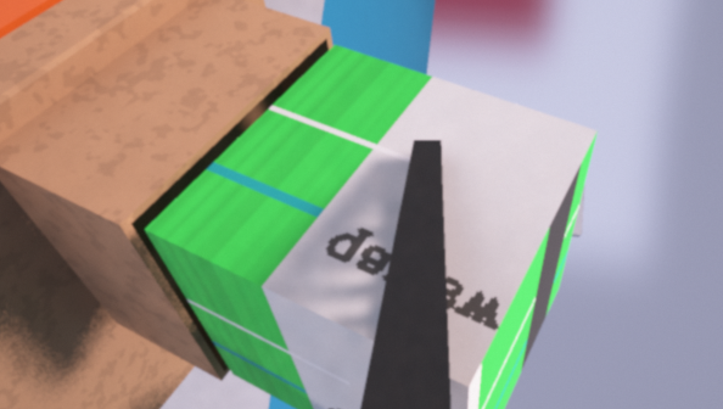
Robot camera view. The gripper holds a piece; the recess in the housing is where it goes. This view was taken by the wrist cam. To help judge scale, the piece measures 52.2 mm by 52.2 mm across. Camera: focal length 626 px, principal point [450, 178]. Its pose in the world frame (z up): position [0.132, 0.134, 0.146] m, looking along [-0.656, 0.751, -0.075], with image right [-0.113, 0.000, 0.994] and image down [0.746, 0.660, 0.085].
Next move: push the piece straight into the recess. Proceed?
Yes. It's lined up and straight, so push it straight in.
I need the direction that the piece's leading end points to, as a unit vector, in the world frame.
[-0.35, 0.00, -0.94]
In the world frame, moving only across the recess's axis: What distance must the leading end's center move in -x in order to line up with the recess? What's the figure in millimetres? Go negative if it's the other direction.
0.2
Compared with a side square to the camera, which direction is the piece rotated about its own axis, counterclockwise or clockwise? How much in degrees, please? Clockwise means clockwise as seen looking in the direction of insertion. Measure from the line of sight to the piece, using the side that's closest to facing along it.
Clockwise, 28.6°
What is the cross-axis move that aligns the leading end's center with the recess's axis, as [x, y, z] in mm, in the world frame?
[-0.2, 0.2, 0.1]
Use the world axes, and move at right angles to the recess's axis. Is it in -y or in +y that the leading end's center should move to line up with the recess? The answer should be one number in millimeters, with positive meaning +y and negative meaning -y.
0.2
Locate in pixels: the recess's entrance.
[273, 210]
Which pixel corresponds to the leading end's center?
[282, 214]
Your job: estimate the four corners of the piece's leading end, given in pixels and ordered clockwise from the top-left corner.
[144, 229], [334, 44], [361, 206], [232, 374]
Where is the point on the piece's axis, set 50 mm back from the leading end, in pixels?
[501, 310]
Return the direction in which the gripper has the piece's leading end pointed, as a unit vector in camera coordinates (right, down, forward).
[-0.89, -0.34, 0.30]
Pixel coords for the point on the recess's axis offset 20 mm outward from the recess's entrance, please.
[354, 245]
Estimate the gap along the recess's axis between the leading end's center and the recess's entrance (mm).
2.3 mm
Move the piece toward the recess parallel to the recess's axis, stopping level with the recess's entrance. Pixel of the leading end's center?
[273, 210]
